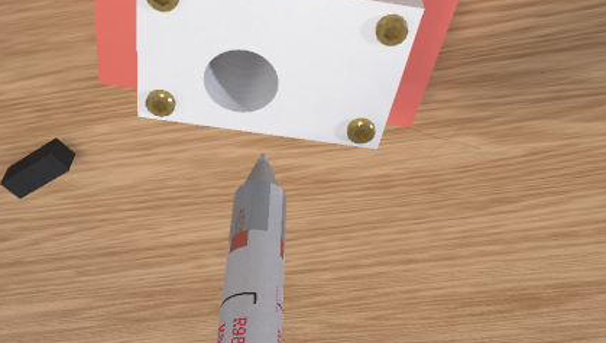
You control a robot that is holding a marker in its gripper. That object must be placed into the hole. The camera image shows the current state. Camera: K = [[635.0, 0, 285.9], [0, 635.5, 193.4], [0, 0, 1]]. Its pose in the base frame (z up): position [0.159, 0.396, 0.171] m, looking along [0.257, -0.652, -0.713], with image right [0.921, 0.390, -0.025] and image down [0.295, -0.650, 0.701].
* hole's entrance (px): (241, 82)
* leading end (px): (263, 154)
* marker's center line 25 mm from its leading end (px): (257, 229)
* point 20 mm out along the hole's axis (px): (233, 138)
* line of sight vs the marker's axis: 41°
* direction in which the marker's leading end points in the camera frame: [0.03, -0.70, 0.71]
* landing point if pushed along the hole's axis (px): (264, 151)
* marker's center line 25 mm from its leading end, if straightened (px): (258, 229)

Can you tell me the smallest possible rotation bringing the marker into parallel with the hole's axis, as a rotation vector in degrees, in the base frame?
[0, 0, 0]

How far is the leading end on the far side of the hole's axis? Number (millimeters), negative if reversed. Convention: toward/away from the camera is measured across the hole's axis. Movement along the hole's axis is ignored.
20.0

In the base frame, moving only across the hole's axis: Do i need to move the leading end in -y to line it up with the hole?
no

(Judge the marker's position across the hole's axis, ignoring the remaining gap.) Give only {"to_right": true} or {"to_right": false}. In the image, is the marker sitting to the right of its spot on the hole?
{"to_right": true}
